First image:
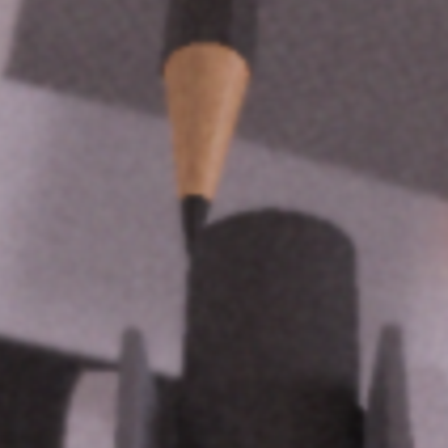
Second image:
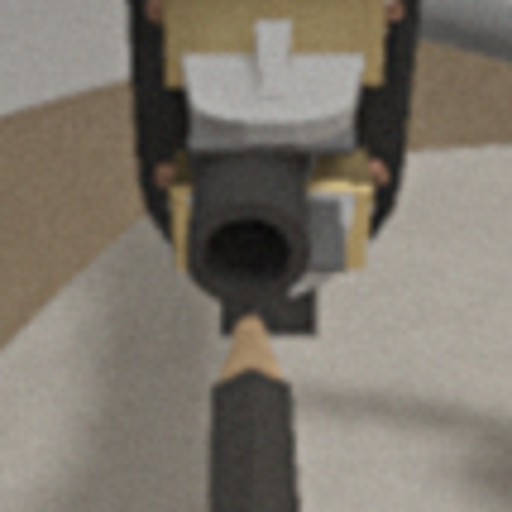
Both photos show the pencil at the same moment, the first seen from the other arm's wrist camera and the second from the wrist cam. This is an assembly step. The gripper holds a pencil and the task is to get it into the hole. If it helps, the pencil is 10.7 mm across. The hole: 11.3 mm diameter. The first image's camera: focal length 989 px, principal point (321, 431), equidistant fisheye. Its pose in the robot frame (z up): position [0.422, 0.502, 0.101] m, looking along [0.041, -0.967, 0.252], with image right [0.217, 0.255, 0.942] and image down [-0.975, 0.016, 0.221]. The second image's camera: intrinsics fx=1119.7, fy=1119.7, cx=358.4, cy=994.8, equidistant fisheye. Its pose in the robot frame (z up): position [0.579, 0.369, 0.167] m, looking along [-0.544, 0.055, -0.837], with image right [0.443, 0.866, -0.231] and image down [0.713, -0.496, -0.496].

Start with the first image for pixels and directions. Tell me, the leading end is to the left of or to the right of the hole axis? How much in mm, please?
8 mm left
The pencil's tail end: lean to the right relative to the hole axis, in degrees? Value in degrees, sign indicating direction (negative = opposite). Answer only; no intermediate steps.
0
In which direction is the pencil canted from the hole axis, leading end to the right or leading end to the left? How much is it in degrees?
0°
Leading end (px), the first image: (191, 254)
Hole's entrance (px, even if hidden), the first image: (272, 259)
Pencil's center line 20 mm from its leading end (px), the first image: (203, 101)
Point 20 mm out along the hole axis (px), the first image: (275, 108)
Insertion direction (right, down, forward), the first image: [0.01, 0.91, -0.42]
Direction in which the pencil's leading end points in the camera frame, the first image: [0.00, 0.92, -0.40]
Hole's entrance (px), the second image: (247, 254)
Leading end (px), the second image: (249, 305)
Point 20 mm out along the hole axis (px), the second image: (244, 329)
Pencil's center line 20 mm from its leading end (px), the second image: (251, 384)
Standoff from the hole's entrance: 0 mm
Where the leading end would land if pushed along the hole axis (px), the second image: (249, 304)
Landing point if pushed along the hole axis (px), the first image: (190, 257)
